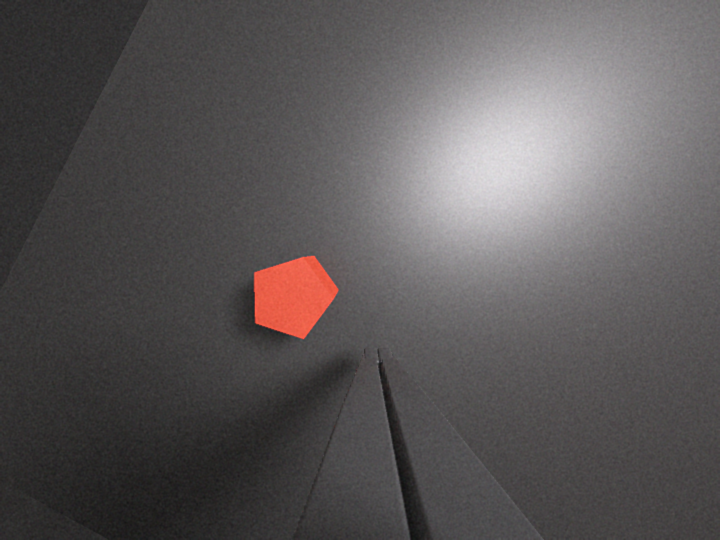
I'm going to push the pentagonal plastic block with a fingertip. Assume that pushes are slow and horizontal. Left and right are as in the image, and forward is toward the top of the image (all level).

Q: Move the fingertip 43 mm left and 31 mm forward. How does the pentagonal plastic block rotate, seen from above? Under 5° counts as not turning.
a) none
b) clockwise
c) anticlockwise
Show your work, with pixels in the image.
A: The push goes from (377, 357) to (304, 306).
In the image, it goes mostly left.
The center of mass is at (297, 293). Projected to the push's height, it's at (292, 296).
The push's line passes through the center of mass.
Pushing left, through the center of mass, slides it with almost no turn.
Answer: a
